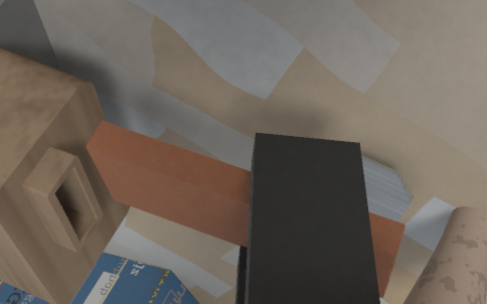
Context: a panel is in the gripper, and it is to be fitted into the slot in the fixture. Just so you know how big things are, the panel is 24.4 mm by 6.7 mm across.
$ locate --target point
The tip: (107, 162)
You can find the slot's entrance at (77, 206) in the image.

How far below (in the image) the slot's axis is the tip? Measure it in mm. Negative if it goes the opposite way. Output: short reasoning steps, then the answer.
Tip at (107, 162), slot at (77, 206)
Gap along the axis ≈ 8.9 mm
Pushed straight in, it lands at (72, 148)
Its miss has a component of 52.3 px up in the image
Scale that way ≈ 4.43 px/mm
Offset = 52.3 / 4.43 = 11.8 mm
Answer: -11.8

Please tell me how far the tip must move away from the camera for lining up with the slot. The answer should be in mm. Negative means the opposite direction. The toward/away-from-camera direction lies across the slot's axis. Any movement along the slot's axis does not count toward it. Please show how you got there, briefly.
Tip at (107, 162), slot at (77, 206)
Gap along the axis ≈ 8.9 mm
Pushed straight in, it lands at (72, 148)
Its miss has a component of 29.8 px toward the camera
Scale that way ≈ 2.01 px/mm
Offset = 29.8 / 2.01 = 14.8 mm
Answer: 14.8

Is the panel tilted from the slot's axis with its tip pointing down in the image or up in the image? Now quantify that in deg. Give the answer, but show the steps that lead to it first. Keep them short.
Tip at (107, 162)
50 mm back along its center line: (322, 238)
If it were straight, that would be at (318, 247)
The difference has a component of 10.1 px up in the image
At about 4.91 px/mm, that's 10.1 / 4.91 = 2.1 mm
Its back end leans asin(2.1 / 50) = 2° that way, so its tip points down in the image
Answer: Down, 2°

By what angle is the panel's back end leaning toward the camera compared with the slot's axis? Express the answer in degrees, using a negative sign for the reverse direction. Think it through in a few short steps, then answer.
If it were straight, the panel would be seen about 65° from end-on
It's seen about 65° from end-on
Its back end leans 65 - 65 = 0°
Answer: 0

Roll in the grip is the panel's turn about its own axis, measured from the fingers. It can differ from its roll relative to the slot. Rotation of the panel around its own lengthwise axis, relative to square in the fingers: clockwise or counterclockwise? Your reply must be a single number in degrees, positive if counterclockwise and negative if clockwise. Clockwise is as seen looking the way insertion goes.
21

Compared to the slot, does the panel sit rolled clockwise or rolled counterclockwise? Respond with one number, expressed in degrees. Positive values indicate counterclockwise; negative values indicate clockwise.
3
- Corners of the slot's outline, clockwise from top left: (73, 168), (96, 218), (81, 241), (55, 193)
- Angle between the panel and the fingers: 69°
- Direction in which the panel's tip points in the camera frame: [-0.93, -0.31, 0.18]
